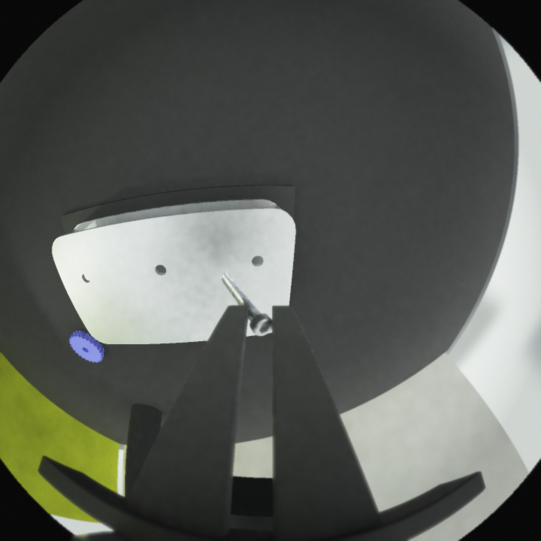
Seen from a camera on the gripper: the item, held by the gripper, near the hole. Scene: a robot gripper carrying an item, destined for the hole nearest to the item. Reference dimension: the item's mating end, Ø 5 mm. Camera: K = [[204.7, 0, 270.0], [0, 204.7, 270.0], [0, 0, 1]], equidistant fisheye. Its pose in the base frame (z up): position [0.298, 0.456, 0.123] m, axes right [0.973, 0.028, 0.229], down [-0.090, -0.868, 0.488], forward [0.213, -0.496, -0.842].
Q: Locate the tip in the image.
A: (225, 276)
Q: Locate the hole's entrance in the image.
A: (257, 261)
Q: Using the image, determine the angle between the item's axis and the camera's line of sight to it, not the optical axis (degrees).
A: 35
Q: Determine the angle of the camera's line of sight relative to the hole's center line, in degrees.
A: 29
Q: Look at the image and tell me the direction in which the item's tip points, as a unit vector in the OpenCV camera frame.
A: [-0.51, -0.44, 0.73]
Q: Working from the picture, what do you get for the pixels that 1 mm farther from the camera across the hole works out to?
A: 1.7
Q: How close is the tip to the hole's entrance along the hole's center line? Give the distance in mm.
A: 9.0 mm
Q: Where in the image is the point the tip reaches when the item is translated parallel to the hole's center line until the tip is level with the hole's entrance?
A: (224, 267)
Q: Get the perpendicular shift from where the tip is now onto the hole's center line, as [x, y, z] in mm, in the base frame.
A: [17.2, 2.0, 0.0]
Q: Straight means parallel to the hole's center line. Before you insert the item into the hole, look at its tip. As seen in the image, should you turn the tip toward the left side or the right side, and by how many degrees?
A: The right side, 17 degrees
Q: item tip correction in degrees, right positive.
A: 17
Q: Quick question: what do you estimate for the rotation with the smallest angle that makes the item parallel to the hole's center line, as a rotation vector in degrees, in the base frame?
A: [0, -18, 0]
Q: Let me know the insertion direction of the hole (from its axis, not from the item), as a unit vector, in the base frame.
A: [0.00, 0.00, -1.00]
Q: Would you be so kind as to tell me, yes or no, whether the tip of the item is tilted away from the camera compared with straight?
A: No
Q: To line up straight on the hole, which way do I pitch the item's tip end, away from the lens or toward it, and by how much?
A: Away from the lens, 3°
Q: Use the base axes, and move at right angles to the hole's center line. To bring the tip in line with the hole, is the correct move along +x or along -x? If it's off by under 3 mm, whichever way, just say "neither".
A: +x
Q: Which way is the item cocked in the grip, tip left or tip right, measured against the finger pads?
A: Left
